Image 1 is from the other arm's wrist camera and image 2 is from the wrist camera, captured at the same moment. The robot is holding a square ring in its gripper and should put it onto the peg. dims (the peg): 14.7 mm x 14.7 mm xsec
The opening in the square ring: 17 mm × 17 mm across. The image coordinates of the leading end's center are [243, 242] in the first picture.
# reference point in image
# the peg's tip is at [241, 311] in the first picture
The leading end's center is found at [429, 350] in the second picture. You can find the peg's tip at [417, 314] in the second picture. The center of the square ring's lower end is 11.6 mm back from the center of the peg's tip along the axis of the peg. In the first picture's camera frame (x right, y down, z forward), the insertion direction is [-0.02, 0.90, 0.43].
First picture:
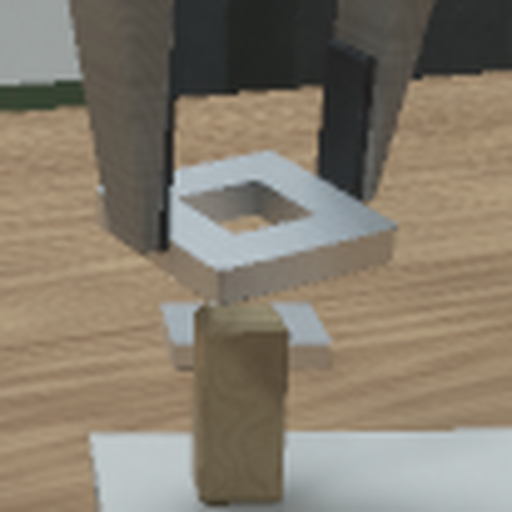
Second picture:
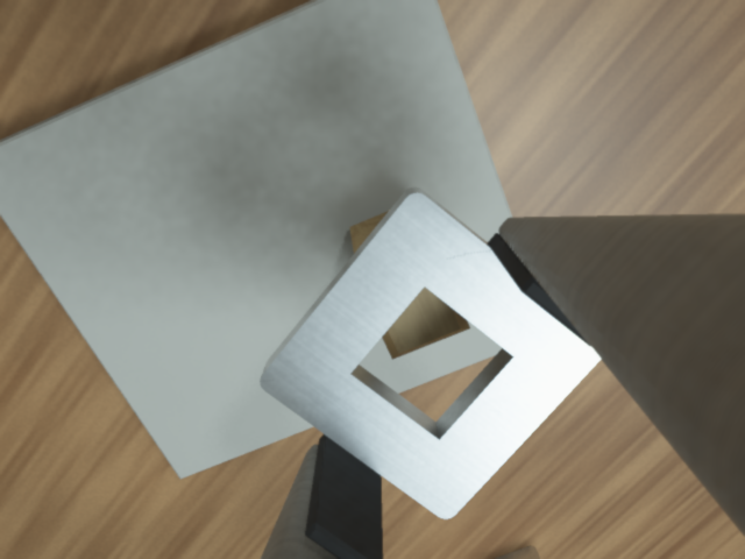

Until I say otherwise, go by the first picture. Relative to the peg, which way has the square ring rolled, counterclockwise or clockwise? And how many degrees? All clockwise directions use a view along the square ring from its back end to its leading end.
Counterclockwise, 29°
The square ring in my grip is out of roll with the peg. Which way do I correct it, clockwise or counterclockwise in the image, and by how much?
Clockwise, by 29°.
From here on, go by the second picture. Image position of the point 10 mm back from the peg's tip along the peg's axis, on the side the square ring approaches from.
[426, 344]
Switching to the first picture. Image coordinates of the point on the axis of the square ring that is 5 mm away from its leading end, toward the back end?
[245, 214]
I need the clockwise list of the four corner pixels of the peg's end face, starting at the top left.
[204, 303], [269, 303], [279, 320], [212, 320]
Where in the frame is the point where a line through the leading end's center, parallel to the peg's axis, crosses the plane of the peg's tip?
[241, 311]
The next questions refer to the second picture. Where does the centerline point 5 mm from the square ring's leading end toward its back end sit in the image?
[431, 362]
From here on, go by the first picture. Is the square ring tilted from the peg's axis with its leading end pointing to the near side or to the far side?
Far side
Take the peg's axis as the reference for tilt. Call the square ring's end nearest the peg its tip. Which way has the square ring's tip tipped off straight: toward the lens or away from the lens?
Away from the lens, by 11°.
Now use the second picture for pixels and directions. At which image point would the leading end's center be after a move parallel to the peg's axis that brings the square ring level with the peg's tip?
[418, 315]
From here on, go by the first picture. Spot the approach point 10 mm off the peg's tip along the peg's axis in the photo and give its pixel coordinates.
[243, 252]
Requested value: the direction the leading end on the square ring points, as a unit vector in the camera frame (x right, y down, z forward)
[-0.05, 0.80, 0.60]
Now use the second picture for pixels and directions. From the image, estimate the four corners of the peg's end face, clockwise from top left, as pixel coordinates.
[373, 299], [437, 273], [460, 329], [398, 353]
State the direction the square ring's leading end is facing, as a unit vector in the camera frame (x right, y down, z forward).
[0.00, -0.25, 0.97]
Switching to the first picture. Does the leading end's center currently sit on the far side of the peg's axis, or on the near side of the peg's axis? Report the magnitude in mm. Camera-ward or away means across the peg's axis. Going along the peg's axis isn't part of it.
Far side, 0.1 mm
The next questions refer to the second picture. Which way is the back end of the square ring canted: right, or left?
It's canted left.
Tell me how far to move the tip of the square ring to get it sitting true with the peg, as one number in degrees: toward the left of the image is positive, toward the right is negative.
2°
